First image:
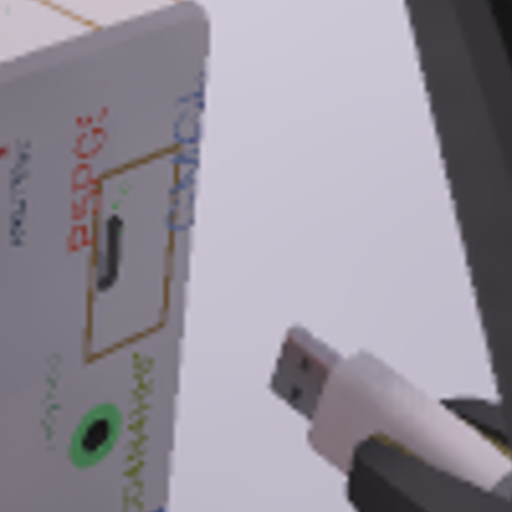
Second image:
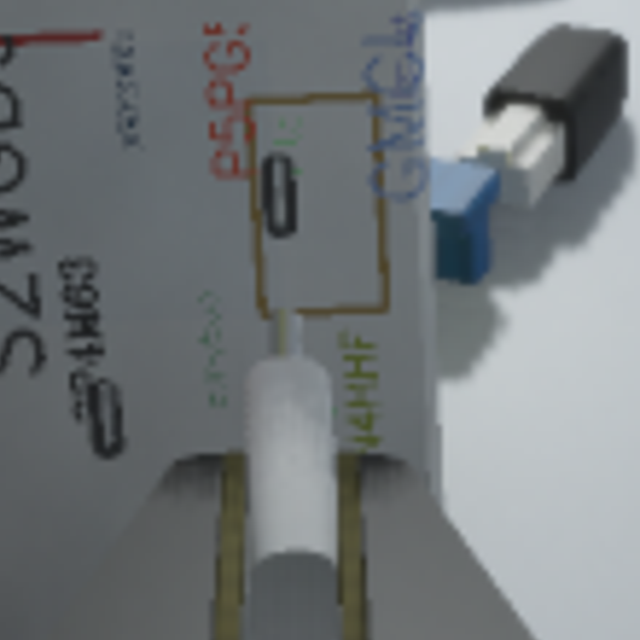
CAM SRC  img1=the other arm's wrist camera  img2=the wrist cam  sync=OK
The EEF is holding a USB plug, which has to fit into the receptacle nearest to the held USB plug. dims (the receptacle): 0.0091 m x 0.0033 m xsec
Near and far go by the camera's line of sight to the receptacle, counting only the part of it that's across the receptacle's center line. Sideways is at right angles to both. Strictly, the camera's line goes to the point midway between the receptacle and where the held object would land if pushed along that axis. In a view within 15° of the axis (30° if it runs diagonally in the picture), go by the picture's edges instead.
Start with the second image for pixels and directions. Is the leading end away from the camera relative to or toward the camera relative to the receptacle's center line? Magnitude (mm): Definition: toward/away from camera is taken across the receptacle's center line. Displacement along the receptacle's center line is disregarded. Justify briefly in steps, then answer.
The second image: leading end at (284, 345), receptacle at (279, 196)
The first image: leading end at (283, 356), receptacle at (109, 253)
Let g be the gap along the axis, d the offset away from the second image's camera, and s the offset to the right in the second image
s ≈ 0.7 mm
In the second image it looks 12.1 mm out along the axis: 0.48 g + 0.88 d = 12.1
In the first image it looks 20.0 mm out along the axis: 0.8 g + 0.34 d + 0.49 s = 20.0
Solving: g = 24.4 mm, d = 0.5 mm
=> Away, 0.5 mm
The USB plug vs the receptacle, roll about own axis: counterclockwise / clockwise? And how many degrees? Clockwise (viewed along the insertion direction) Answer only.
Clockwise, 3 deg
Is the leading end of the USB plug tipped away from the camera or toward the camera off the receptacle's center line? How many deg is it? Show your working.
If it were straight, the USB plug would be seen about 33° from end-on
It's seen about 43° from end-on
Its rear end leans 43 - 33 = 10° away from the camera, so its leading end points toward the camera
=> Toward, 10 deg
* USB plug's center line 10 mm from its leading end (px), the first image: (359, 415)
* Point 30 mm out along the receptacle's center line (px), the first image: (323, 378)
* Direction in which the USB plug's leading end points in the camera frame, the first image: [-0.66, -0.47, 0.58]
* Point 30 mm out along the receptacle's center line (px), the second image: (275, 379)
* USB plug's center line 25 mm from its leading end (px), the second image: (294, 595)
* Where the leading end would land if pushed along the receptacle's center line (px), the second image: (286, 201)
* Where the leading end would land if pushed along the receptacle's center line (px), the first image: (113, 257)
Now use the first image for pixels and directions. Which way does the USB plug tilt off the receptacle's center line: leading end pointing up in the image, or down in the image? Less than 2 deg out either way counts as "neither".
Up
